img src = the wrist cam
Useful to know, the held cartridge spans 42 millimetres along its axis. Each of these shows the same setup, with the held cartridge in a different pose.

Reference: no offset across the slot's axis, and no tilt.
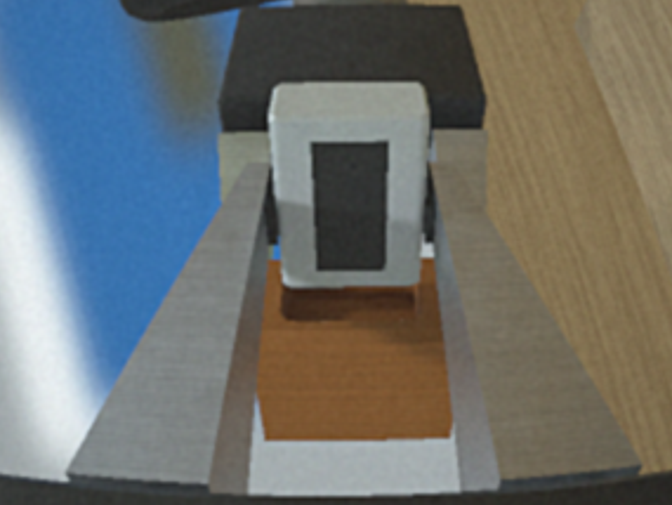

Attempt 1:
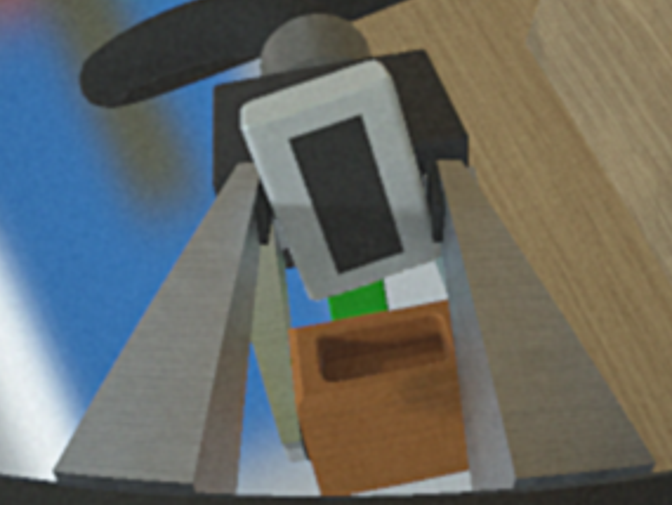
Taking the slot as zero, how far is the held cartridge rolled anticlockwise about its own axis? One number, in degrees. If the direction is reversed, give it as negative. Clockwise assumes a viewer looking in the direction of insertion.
2
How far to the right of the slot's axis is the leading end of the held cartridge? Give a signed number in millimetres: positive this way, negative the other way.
-0.1
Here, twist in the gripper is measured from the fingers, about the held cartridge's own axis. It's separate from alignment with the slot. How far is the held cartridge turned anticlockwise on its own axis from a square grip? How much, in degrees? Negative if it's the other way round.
9
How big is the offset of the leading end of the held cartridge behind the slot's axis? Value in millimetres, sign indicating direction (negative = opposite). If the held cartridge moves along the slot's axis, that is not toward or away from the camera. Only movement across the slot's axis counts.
0.0
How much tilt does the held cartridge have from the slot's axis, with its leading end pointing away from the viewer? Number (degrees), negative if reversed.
-5

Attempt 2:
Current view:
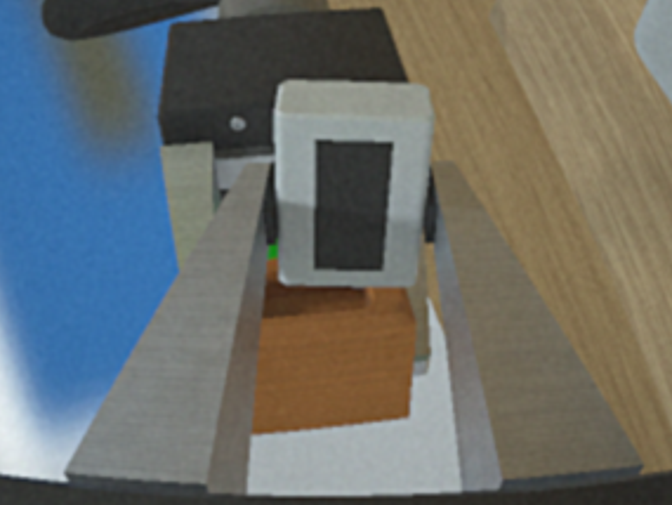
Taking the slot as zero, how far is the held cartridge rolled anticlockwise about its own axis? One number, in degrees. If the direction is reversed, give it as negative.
-8
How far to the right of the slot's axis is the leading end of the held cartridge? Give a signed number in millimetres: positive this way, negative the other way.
10.2
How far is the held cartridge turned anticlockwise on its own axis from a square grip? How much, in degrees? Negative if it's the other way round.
0
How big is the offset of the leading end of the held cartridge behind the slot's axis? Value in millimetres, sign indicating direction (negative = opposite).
-8.9
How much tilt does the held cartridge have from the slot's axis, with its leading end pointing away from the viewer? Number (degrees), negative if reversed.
0

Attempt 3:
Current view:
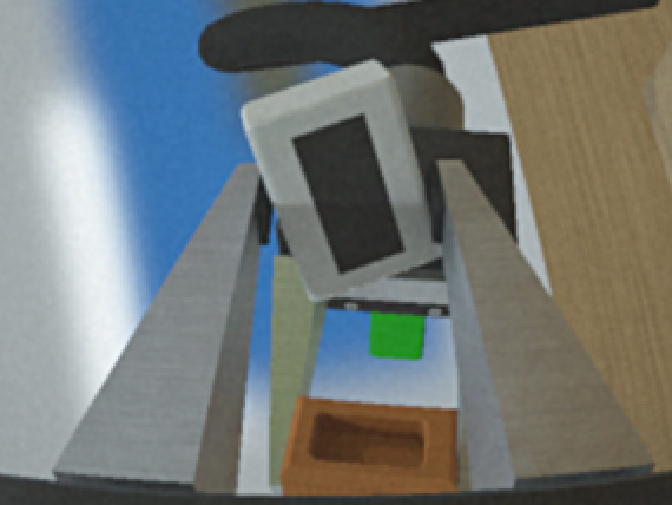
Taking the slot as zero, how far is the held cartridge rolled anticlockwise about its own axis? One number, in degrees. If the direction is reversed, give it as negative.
20
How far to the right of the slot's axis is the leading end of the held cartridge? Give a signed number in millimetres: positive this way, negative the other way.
-0.1
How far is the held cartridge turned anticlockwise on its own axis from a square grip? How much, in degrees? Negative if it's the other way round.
12
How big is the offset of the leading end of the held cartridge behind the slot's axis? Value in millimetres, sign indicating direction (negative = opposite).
2.5
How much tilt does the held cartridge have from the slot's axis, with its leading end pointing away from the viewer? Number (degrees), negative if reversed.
-7

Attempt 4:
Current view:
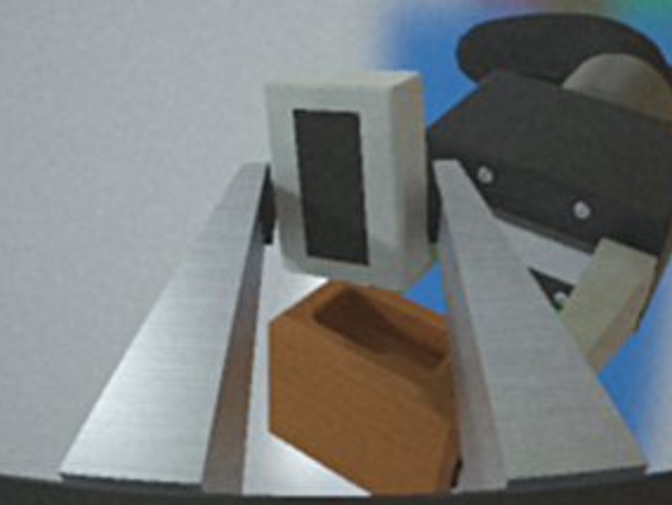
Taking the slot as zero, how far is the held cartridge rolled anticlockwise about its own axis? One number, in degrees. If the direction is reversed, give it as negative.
9
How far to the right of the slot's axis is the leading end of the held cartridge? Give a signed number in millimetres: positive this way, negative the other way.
-8.4
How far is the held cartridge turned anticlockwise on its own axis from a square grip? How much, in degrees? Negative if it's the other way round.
-27
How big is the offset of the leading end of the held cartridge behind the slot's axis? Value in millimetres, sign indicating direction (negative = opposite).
2.5
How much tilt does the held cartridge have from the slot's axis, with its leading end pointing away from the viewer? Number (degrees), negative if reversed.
-7

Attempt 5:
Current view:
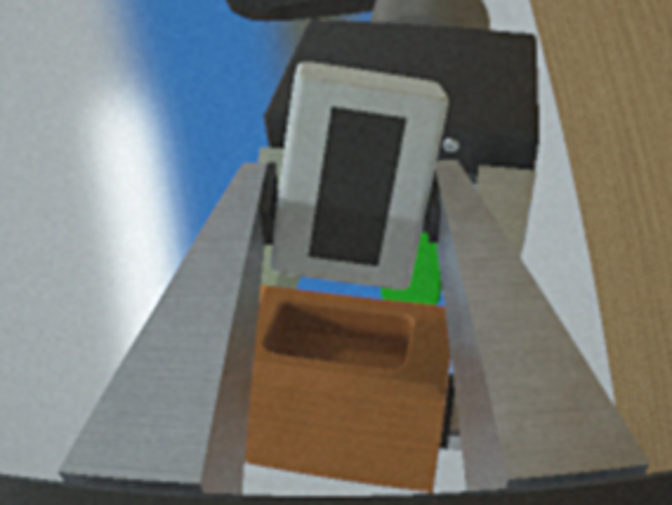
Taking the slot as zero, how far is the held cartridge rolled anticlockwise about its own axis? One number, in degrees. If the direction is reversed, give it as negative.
11
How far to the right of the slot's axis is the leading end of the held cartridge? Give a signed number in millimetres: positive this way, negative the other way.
0.7
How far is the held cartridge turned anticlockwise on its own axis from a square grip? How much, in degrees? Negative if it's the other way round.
1
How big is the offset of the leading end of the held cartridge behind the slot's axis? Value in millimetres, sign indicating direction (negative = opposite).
5.9
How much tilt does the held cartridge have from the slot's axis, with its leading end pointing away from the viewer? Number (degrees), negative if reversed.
-14

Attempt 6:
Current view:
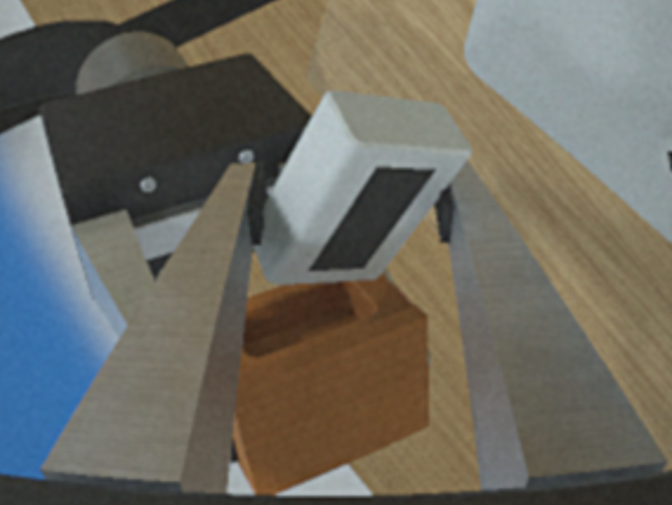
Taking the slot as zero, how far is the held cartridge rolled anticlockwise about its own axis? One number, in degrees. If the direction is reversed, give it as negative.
-1
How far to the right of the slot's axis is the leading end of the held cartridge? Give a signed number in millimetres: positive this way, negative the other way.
4.8
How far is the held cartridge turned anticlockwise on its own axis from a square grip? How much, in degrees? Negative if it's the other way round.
24
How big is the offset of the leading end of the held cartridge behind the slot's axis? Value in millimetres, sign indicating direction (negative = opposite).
6.0
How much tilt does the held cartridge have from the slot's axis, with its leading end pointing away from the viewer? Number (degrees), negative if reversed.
18

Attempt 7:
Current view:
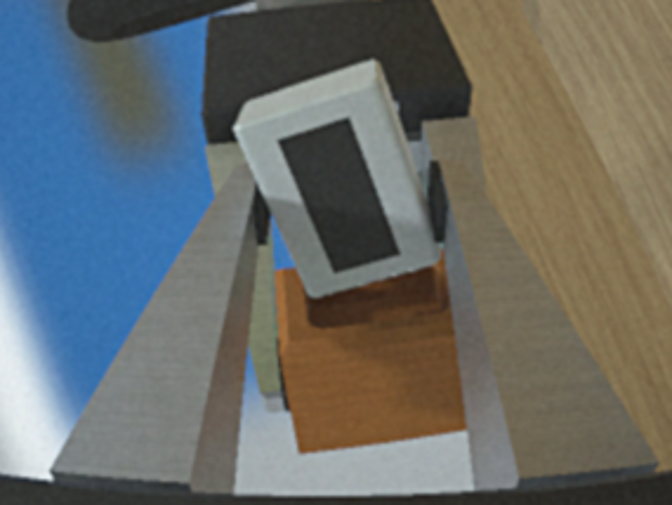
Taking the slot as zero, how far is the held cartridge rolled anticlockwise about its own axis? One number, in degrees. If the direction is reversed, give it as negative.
-7
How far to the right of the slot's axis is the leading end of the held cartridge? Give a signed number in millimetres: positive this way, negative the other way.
0.0
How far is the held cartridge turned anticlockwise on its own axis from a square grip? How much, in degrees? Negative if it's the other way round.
-2
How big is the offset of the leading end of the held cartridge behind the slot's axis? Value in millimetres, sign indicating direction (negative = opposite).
0.0
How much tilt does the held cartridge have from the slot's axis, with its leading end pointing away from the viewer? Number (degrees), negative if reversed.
-9
